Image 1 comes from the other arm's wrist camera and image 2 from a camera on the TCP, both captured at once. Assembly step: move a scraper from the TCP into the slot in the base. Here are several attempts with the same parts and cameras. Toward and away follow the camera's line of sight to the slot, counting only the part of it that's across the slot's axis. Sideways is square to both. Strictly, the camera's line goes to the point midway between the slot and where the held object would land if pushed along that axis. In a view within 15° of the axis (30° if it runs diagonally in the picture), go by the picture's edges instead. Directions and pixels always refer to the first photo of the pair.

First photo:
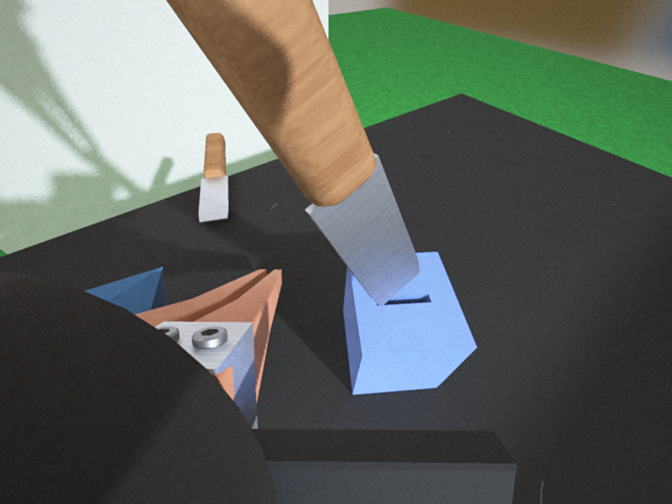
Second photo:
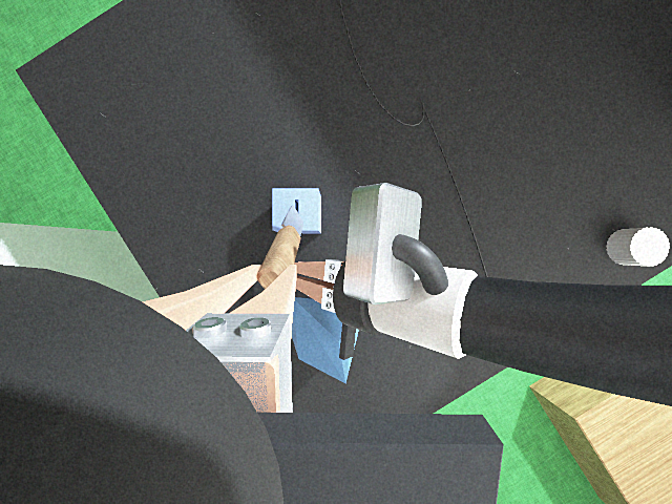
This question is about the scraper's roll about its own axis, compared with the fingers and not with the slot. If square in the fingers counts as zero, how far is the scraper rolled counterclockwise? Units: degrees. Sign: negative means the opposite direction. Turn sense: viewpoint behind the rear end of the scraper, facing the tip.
28
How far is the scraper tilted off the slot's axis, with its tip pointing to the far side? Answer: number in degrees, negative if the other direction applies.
14
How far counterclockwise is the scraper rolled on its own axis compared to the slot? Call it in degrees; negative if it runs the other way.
29
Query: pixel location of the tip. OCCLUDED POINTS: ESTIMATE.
(399, 288)
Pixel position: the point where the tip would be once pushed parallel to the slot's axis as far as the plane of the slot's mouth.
(393, 307)
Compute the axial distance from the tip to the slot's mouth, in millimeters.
12.8 mm

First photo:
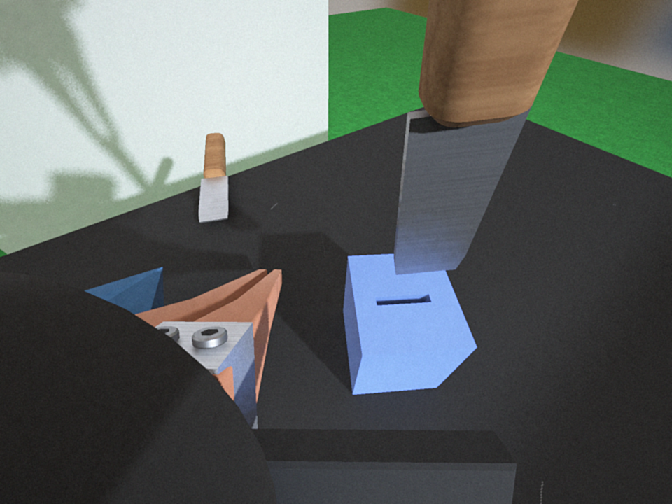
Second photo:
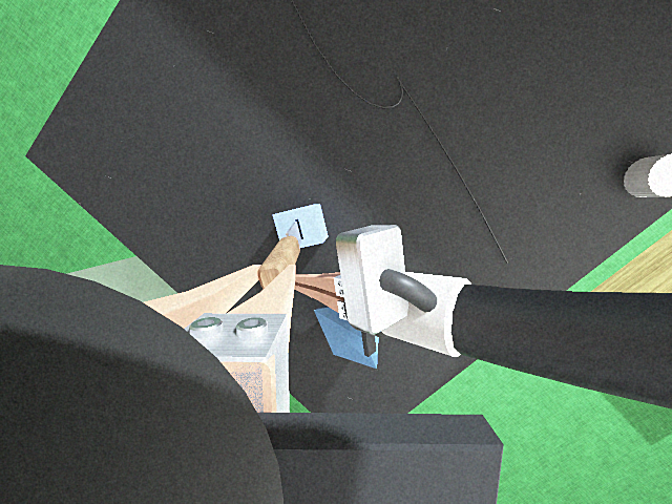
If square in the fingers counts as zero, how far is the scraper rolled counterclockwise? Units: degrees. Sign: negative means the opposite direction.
12
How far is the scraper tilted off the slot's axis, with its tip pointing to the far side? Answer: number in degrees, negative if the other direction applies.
7
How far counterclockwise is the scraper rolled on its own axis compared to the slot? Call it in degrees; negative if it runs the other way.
-2
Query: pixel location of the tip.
(425, 270)
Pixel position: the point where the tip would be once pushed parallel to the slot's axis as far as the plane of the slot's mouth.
(407, 311)
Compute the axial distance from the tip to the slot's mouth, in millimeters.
26.0 mm

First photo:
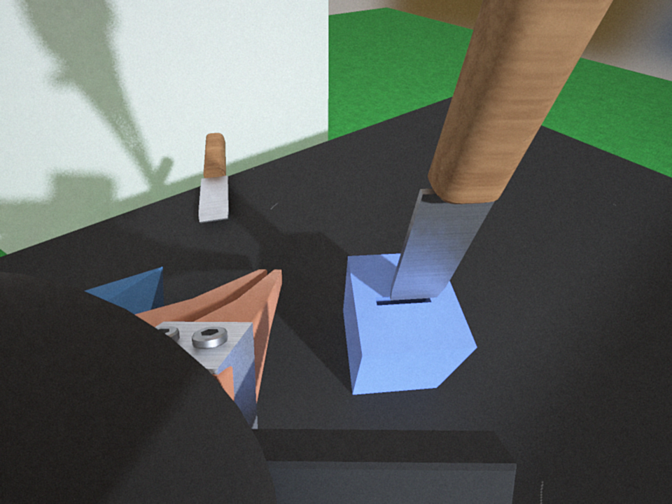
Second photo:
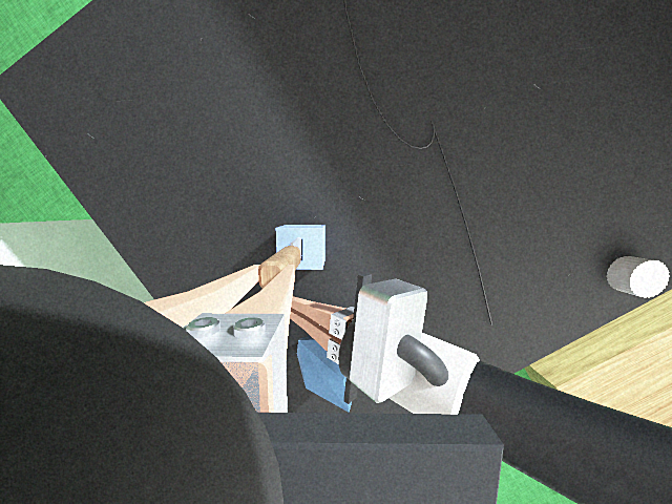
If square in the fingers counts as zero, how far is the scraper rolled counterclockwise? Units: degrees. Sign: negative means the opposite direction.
0
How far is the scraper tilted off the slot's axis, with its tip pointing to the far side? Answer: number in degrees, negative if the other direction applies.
0
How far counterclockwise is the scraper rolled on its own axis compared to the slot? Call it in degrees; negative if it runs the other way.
0
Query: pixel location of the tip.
(413, 297)
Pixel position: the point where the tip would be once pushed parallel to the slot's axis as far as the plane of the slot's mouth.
(412, 299)
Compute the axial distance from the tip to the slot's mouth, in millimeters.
1.7 mm

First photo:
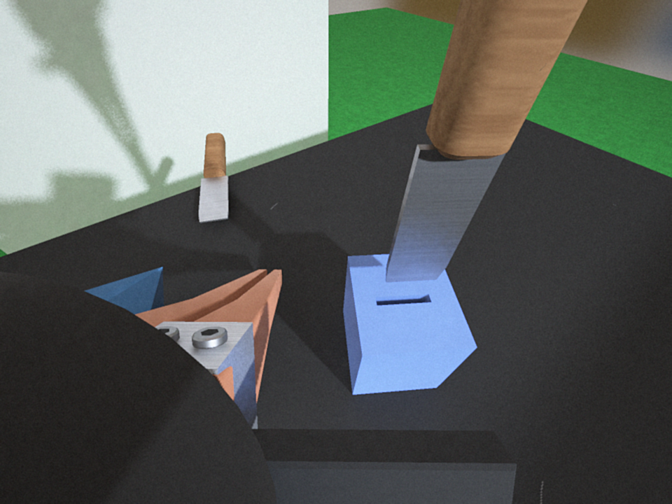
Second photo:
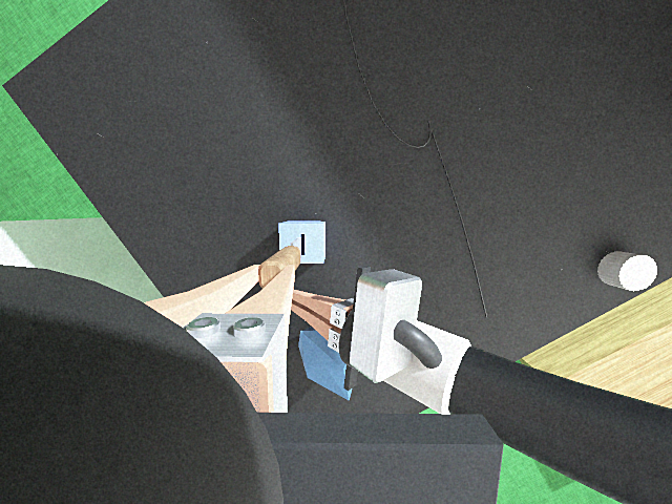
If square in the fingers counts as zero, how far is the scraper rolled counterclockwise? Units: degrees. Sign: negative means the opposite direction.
0
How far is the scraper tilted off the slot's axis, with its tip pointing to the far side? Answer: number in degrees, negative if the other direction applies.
0
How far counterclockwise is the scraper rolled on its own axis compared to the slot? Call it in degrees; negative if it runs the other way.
0
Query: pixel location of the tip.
(411, 279)
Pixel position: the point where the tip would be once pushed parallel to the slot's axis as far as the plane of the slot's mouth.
(403, 299)
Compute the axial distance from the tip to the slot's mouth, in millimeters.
13.6 mm

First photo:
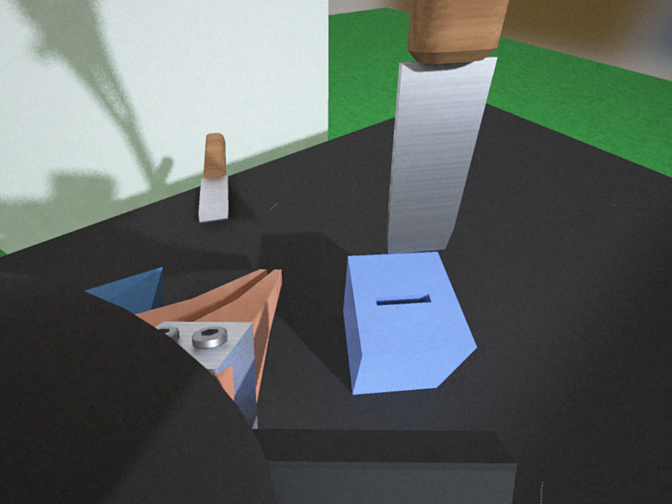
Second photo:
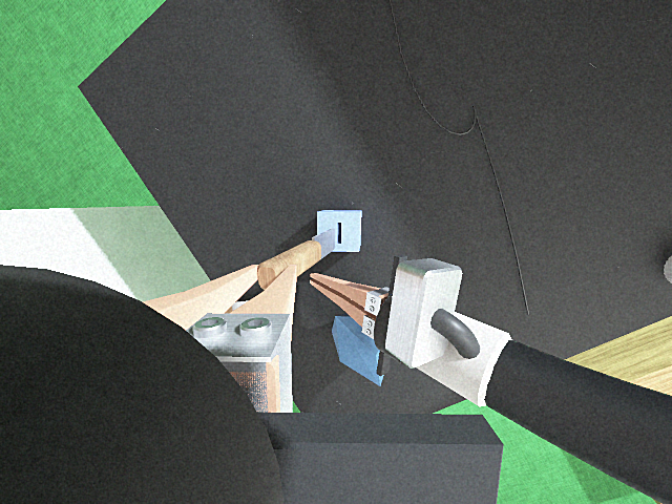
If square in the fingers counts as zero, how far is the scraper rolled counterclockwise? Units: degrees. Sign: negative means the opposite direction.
1
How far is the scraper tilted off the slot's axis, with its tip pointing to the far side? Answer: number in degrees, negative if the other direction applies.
-8
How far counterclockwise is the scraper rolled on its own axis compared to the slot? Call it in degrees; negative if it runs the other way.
1
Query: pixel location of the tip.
(416, 250)
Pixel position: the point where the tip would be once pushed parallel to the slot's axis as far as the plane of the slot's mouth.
(399, 296)
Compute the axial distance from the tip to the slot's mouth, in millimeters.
28.0 mm

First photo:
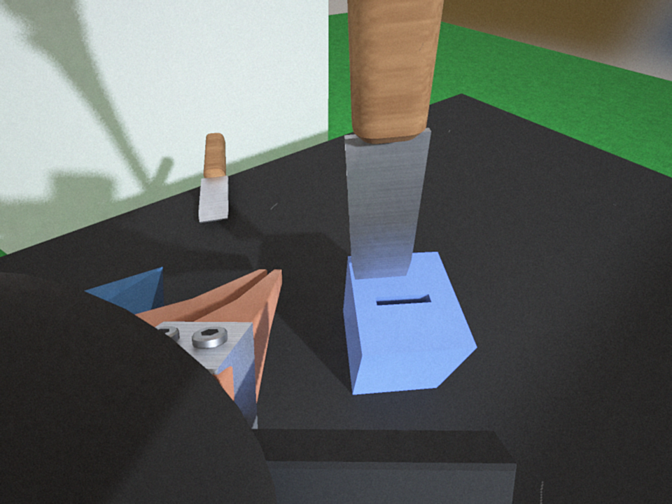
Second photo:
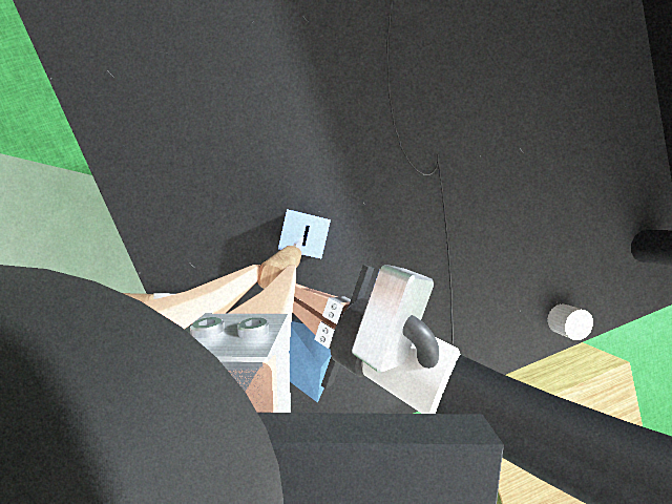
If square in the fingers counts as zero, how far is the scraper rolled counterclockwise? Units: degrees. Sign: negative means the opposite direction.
-16
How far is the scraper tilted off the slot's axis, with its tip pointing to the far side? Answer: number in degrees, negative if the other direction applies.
-3
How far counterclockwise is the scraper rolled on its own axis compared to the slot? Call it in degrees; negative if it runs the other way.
-3
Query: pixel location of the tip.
(380, 276)
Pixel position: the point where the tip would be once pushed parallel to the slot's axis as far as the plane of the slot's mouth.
(375, 296)
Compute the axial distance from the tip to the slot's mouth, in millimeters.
13.5 mm
